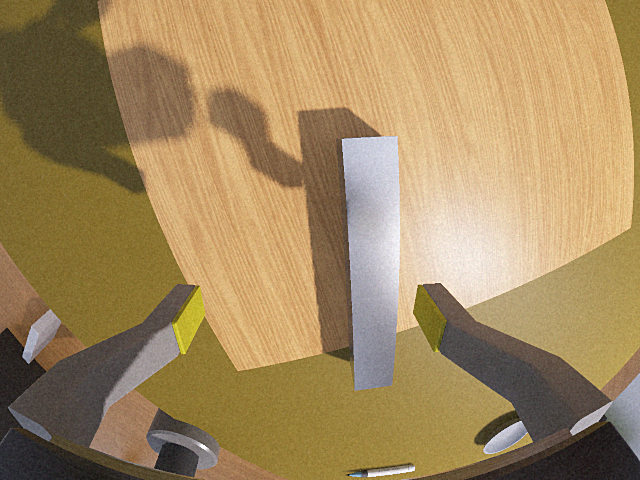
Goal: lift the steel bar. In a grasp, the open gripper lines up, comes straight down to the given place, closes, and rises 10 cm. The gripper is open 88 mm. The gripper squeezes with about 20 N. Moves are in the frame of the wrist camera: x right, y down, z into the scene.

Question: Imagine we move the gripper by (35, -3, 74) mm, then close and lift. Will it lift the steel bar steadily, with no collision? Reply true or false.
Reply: true

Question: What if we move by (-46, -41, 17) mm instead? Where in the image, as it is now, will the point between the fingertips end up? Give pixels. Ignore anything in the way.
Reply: (212, 205)

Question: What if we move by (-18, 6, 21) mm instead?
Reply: (272, 303)

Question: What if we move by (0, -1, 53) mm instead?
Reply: (312, 280)

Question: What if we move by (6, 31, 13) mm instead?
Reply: (322, 361)
